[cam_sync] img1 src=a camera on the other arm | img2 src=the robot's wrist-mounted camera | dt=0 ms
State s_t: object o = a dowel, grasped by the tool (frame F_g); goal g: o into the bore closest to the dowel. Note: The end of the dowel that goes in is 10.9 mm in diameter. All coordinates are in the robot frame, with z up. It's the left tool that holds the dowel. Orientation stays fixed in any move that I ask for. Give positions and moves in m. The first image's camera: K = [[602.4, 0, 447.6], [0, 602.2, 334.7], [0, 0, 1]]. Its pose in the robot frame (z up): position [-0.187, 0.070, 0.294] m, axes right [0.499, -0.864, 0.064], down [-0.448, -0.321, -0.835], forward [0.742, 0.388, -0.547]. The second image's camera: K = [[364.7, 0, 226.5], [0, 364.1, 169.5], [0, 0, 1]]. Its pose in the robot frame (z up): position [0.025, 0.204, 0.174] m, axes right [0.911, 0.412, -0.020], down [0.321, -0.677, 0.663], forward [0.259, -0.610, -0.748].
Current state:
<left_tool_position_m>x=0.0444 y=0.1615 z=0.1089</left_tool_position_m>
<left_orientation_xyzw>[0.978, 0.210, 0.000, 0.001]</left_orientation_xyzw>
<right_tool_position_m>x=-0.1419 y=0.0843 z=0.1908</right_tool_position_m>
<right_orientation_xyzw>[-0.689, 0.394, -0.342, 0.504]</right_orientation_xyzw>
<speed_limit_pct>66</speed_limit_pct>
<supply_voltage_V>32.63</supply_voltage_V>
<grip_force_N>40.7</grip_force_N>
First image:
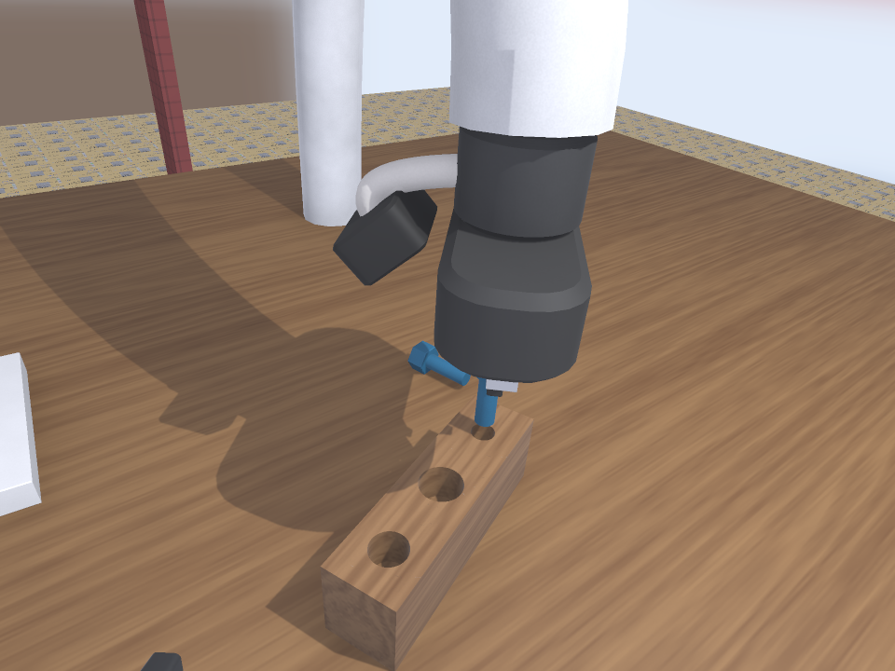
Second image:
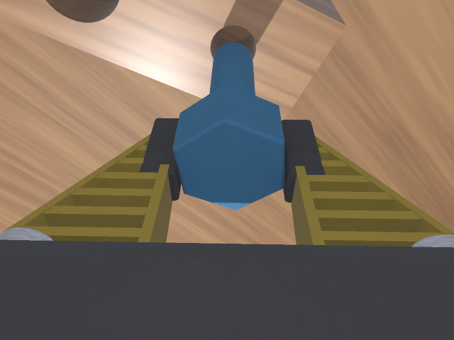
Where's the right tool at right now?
x=-0.1419 y=0.0843 z=0.1908
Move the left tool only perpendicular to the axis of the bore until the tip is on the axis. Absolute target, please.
x=0.0444 y=0.1615 z=0.1089
